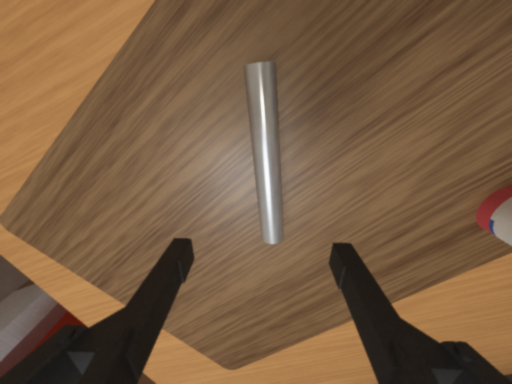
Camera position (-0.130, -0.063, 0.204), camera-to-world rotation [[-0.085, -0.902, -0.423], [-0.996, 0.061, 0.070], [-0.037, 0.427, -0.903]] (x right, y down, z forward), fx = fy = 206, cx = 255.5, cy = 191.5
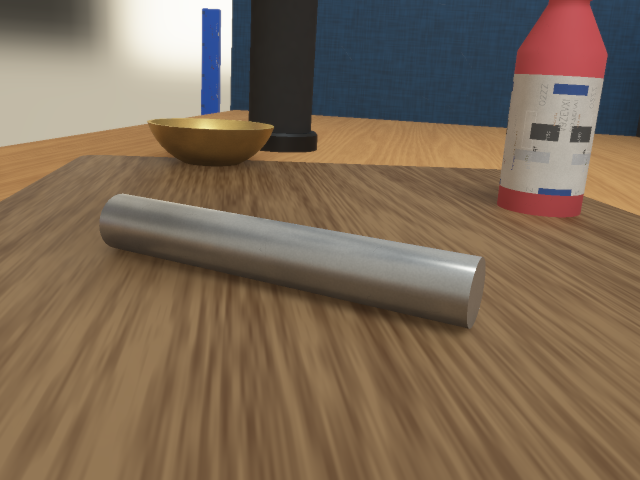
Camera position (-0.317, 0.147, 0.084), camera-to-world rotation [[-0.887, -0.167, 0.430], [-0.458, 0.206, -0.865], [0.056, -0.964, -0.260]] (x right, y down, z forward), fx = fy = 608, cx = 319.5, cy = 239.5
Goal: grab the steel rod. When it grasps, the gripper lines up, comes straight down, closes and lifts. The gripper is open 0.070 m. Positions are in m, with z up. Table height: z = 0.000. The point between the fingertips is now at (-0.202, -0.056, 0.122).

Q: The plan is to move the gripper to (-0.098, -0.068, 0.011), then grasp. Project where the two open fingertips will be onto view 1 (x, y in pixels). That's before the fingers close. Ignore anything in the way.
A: (224, 49) and (314, 49)

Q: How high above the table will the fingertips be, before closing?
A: 0.011 m

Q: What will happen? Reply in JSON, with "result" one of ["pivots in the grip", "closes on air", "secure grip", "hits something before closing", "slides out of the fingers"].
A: {"result": "closes on air"}
